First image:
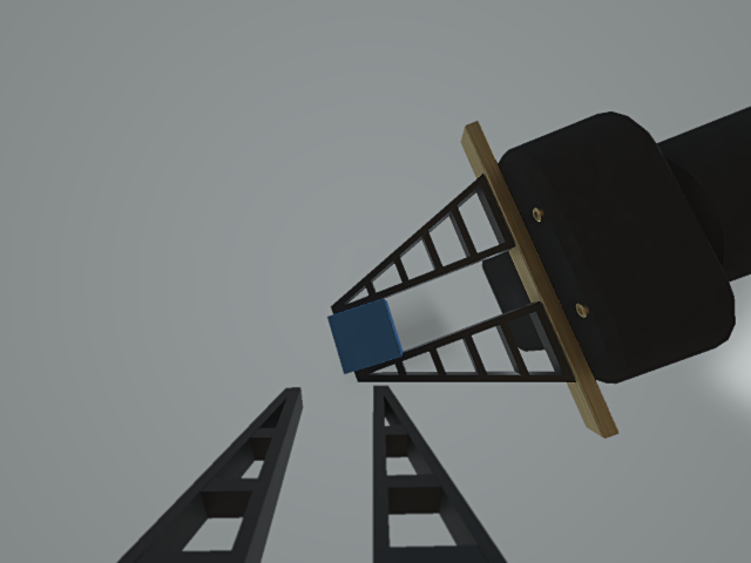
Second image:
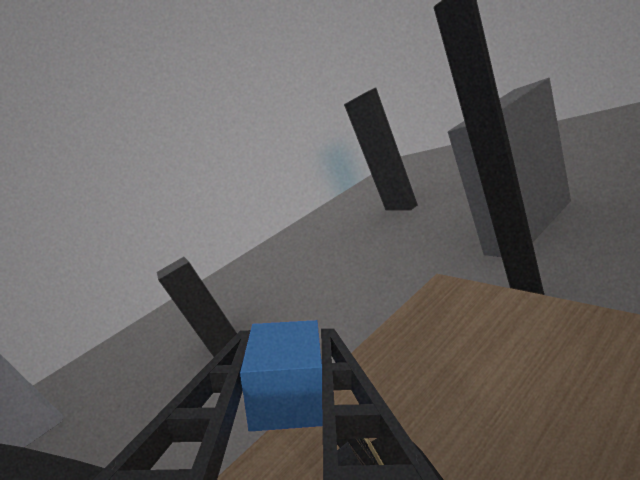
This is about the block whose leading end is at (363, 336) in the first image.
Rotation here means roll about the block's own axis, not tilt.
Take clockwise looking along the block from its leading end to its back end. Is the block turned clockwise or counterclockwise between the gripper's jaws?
clockwise
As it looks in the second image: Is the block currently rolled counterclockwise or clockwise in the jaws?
counterclockwise
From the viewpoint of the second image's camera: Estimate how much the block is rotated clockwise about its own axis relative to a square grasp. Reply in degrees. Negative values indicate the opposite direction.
-3
